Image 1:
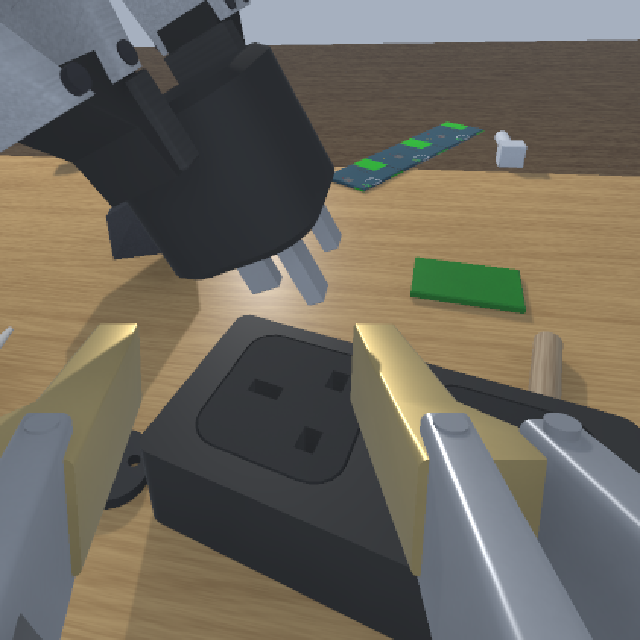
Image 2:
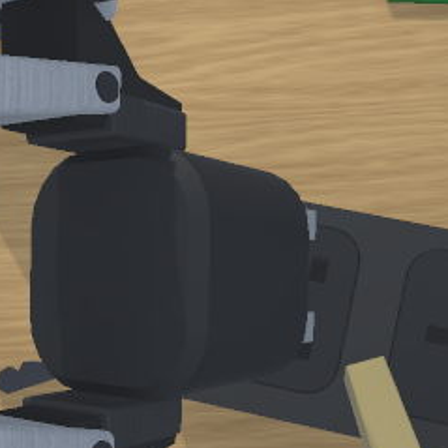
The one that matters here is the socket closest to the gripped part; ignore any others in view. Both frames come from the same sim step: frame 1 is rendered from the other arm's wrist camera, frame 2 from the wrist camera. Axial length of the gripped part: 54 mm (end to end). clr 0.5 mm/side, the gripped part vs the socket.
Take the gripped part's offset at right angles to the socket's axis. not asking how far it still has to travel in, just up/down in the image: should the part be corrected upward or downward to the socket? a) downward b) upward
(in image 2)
a
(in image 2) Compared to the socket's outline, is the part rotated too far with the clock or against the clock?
against
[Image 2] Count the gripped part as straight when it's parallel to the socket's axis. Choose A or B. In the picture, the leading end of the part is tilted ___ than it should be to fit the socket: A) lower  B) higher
B
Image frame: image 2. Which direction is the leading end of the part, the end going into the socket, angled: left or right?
right
